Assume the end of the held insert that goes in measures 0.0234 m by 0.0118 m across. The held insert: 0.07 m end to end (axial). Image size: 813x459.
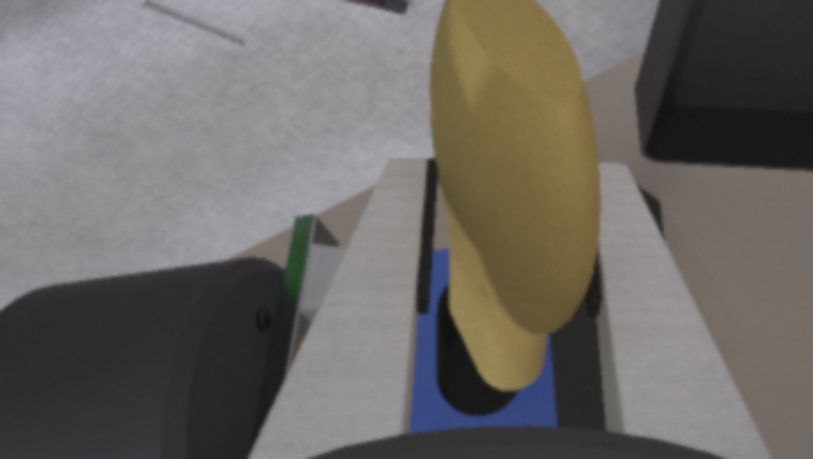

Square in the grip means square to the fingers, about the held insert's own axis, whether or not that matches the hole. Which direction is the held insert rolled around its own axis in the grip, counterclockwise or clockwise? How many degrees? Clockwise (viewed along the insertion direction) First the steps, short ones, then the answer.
Across its tip, its midline runs from (466, 344) to (523, 321)
Square in the fingers, that would run from (463, 332) to (526, 333)
So it's rolled about 25° counterclockwise
Final answer: Counterclockwise, 25 degrees
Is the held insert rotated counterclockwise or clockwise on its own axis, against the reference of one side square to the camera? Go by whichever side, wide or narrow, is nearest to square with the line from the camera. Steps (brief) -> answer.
Across its tip, its midline runs from (466, 344) to (523, 321)
Square to the camera, that would run from (463, 330) to (526, 335)
So it's rolled about 28° counterclockwise
Final answer: Counterclockwise
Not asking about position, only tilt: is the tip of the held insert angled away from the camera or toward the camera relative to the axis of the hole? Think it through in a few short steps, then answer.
Tip at (495, 333)
50 mm back along its center line: (507, 138)
If it were straight, that would be at (475, 173)
The difference has a component of 33.1 px away from the camera
At about 5.95 px/mm, that's 33.1 / 5.95 = 5.6 mm
Its tail end leans asin(5.6 / 50) = 6° that way, so its tip points toward the camera
Final answer: Toward
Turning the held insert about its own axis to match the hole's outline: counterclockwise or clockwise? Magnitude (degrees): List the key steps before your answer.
Across its tip, its midline runs from (466, 344) to (523, 321)
Matched to the hole, that would run from (463, 333) to (526, 332)
So it's rolled about 23° counterclockwise
Final answer: Clockwise, 23 degrees
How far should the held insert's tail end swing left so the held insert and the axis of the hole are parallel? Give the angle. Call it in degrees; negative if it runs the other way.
6
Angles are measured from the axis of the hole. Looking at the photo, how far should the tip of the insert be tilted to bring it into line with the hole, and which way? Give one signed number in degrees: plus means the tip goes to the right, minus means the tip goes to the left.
6°
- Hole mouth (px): (478, 339)
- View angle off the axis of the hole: 24 degrees
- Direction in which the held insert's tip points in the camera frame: [-0.04, 0.78, 0.63]
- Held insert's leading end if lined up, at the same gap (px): (477, 336)
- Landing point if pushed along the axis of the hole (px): (495, 336)
